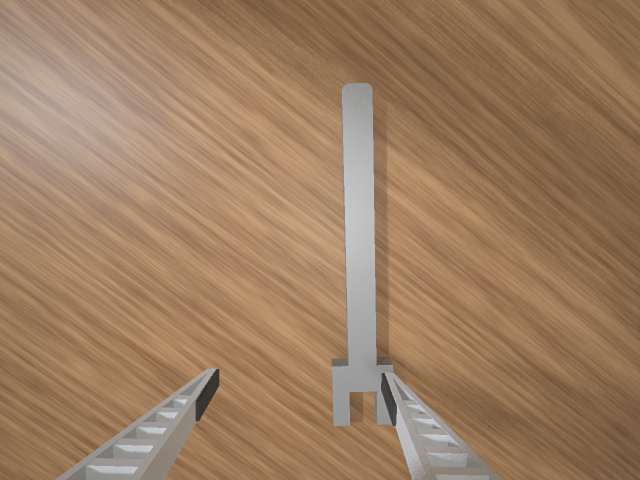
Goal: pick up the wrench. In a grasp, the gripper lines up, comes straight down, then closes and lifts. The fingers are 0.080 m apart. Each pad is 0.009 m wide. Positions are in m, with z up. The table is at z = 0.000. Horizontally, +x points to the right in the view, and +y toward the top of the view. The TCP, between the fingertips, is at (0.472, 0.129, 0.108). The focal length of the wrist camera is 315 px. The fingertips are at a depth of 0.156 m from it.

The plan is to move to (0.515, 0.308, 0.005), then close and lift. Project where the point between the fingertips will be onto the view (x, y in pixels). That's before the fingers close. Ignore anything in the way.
(364, 81)

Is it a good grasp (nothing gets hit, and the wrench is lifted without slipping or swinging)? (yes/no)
no

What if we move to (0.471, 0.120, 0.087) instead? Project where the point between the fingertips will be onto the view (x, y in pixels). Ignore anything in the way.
(301, 373)

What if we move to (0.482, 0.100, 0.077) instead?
(321, 395)

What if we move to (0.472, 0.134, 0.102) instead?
(301, 363)

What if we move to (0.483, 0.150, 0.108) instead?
(322, 339)

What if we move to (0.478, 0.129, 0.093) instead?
(313, 363)

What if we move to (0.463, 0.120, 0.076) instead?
(288, 364)

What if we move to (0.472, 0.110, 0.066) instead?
(305, 371)

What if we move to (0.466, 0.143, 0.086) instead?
(291, 334)
